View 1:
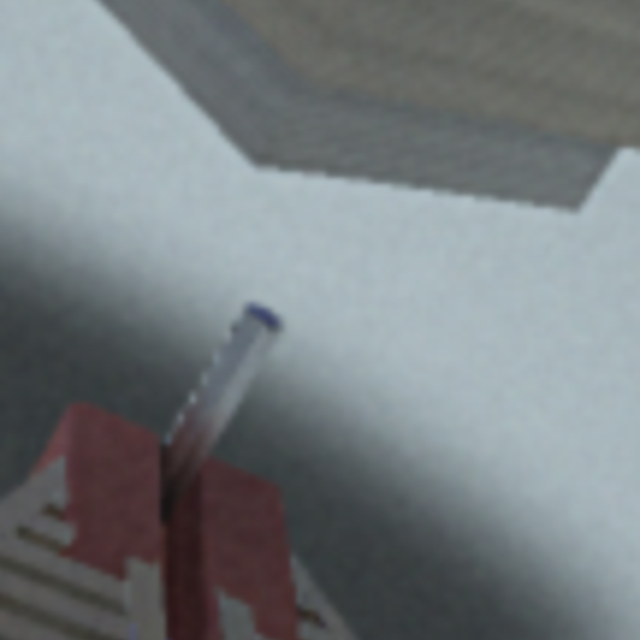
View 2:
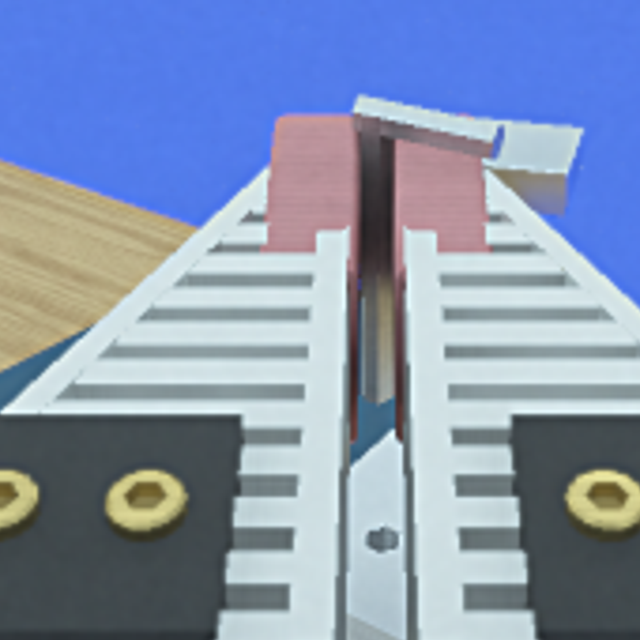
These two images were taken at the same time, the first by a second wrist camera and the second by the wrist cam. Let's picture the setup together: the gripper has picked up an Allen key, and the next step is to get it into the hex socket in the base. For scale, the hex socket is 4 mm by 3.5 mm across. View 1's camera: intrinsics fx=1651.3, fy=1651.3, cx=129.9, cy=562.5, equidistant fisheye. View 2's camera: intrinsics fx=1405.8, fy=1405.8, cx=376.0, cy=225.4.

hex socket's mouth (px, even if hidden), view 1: (389, 101)
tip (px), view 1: (264, 314)
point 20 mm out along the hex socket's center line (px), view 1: (248, 335)
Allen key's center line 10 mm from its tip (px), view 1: (198, 427)
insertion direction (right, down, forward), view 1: [0.42, -0.69, -0.58]
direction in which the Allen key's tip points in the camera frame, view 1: [0.44, -0.74, -0.50]
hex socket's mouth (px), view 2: (382, 538)
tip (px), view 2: (377, 394)
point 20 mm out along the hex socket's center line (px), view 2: (379, 377)
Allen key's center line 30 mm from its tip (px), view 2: (377, 124)
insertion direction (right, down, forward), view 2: [0.02, 0.88, 0.48]
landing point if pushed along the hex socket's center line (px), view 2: (380, 538)
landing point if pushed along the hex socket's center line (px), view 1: (392, 102)

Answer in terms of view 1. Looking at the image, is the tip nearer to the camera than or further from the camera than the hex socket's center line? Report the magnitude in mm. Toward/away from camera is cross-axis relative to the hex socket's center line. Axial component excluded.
further, 0.1 mm

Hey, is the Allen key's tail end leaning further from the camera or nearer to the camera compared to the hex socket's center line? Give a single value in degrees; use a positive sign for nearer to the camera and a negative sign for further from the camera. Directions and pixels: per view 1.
6

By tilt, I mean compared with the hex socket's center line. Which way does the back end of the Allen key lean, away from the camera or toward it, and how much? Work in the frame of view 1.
Toward the camera, 6 degrees.

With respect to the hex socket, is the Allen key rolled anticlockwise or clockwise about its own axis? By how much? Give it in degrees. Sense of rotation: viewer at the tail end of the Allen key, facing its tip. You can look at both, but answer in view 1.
Can't tell exactly from this view: probably between 4° anticlockwise and 42° anticlockwise. I'd look again from closer, or from another side.
